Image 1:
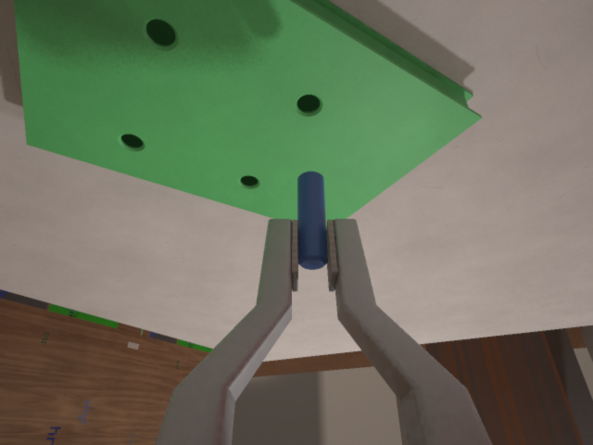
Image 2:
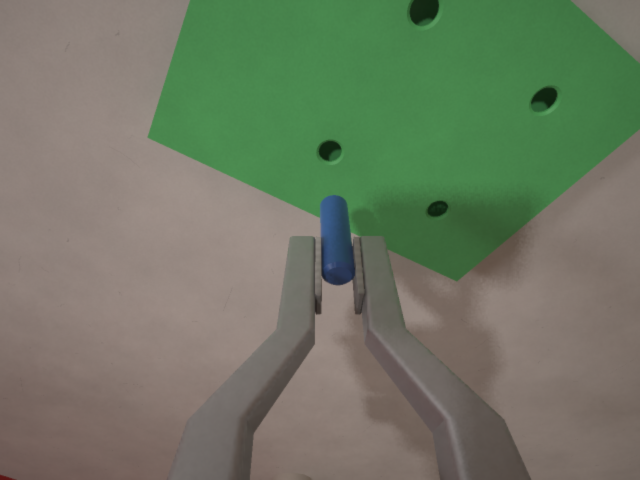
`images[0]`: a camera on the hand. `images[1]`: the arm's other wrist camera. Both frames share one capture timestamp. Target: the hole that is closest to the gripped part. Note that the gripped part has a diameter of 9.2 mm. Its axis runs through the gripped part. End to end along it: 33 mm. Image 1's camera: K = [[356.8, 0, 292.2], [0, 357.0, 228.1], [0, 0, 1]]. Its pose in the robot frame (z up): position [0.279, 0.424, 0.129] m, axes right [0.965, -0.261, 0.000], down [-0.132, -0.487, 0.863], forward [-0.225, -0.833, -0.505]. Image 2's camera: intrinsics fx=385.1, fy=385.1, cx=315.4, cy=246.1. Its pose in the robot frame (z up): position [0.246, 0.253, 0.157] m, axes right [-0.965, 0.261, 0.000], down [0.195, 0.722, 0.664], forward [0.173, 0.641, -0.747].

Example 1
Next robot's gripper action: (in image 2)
It's lined up and straight, so slide it straight in.

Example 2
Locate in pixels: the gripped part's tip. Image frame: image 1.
(310, 177)

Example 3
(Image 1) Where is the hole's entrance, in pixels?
(308, 105)

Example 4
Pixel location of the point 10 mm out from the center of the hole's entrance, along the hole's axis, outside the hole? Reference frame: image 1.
(309, 123)

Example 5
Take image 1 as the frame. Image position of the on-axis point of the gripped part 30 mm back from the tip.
(312, 255)

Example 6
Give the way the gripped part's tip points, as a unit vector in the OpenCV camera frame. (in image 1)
[0.01, -0.86, 0.50]

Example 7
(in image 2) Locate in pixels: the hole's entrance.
(330, 152)

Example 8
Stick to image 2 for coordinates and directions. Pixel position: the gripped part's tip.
(333, 204)

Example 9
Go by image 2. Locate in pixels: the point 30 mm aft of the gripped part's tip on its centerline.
(338, 268)

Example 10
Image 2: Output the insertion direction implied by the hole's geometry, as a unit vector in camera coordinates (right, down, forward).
[0.00, -0.66, 0.75]

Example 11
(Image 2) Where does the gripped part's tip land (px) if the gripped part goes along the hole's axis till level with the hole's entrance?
(330, 152)

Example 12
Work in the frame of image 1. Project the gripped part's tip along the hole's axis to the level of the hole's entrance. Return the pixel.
(308, 105)
